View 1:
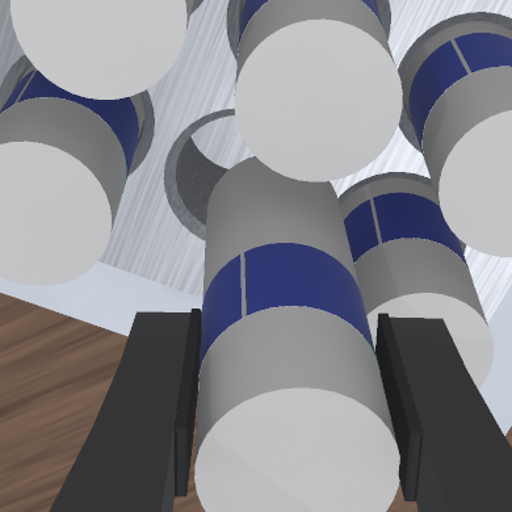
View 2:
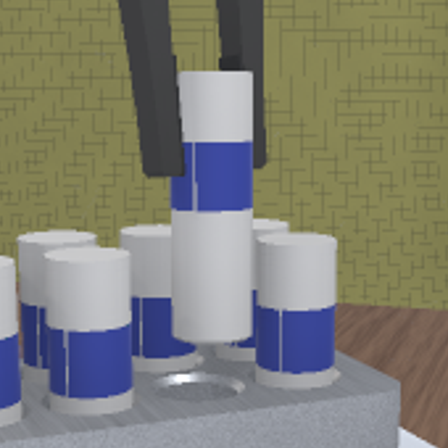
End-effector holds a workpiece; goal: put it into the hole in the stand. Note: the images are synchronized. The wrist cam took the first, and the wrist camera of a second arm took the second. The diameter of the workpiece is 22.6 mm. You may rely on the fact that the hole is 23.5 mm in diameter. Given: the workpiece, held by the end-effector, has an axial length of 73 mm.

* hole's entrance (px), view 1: (239, 181)
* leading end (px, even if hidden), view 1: (273, 214)
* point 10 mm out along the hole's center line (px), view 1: (238, 204)
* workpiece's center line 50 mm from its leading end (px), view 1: (287, 367)
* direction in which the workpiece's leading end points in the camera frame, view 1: [-0.03, -0.48, 0.88]
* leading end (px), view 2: (212, 337)
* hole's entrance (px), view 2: (196, 386)
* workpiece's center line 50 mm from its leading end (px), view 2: (211, 158)
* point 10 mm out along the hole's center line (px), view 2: (196, 352)
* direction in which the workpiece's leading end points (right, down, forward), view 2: [0.01, 0.98, 0.20]
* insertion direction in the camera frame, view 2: [0.00, 0.97, 0.25]
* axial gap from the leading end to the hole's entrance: 13.5 mm
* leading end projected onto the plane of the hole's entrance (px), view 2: (212, 382)
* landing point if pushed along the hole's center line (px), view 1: (272, 183)

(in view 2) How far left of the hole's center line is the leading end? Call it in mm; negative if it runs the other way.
-4.5

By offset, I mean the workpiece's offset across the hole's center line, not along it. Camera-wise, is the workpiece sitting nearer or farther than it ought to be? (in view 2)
farther

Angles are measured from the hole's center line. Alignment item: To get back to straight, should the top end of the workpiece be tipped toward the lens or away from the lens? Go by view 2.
The top end should be tipped 3° toward the lens.

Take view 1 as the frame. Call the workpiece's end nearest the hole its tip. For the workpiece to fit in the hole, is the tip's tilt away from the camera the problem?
Yes
